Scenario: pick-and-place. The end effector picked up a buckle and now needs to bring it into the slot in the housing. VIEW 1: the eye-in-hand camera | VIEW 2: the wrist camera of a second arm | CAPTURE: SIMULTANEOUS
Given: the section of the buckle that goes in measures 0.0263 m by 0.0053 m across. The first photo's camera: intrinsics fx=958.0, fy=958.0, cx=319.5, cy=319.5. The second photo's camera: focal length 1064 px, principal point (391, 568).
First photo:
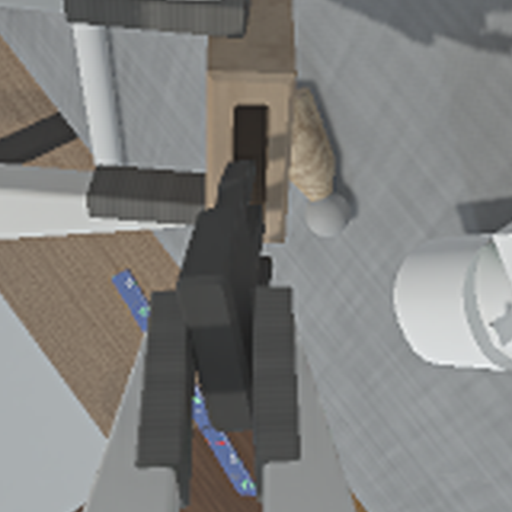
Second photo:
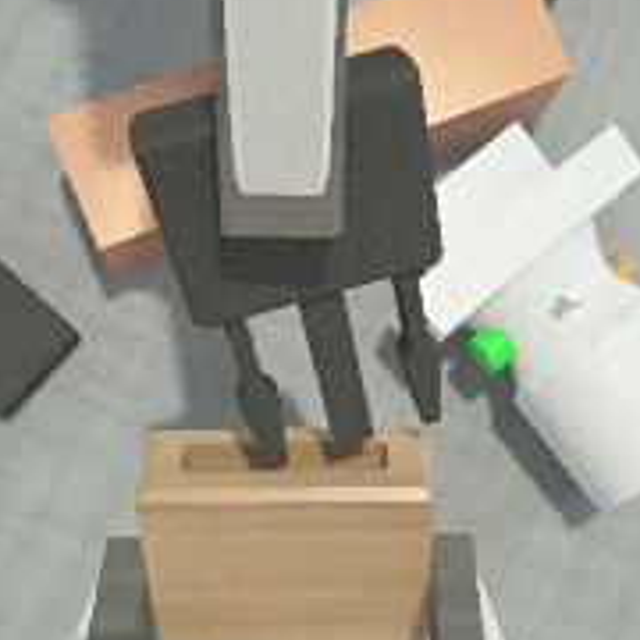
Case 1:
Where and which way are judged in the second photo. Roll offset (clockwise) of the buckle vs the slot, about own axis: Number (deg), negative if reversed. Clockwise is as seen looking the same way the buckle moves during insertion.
-12

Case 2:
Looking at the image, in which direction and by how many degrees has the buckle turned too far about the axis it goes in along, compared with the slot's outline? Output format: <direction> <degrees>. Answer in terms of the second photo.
counterclockwise 12

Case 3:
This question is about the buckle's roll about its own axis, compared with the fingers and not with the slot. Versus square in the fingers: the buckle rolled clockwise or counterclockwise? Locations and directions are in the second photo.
Counterclockwise

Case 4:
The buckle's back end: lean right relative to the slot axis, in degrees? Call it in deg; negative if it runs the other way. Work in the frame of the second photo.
-10

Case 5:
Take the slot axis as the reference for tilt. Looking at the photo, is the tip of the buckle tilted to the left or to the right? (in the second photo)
To the right.

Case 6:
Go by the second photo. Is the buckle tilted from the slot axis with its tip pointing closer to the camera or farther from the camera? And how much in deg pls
Farther, 6°
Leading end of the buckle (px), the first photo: (250, 216)
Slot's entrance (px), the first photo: (250, 167)
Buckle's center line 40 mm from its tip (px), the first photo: (223, 337)
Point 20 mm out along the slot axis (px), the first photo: (249, 234)
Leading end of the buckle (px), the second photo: (352, 432)
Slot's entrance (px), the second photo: (285, 456)
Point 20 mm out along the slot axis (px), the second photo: (276, 324)
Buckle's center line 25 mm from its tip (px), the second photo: (313, 272)
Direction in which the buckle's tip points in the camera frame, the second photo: [0.15, 0.65, 0.74]
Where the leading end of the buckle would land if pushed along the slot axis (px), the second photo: (352, 454)
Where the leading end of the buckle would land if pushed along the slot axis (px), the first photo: (250, 205)

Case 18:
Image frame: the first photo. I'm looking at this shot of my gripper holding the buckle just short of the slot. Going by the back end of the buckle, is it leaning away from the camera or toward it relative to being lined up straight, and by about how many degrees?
Toward the camera, 10°

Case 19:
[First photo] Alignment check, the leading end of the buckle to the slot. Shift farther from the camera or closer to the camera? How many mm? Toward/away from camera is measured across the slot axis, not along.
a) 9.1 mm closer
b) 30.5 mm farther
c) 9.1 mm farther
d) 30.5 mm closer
a

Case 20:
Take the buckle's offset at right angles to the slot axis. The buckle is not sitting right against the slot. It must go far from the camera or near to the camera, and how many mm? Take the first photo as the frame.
Near to the camera, by 9.1 mm.
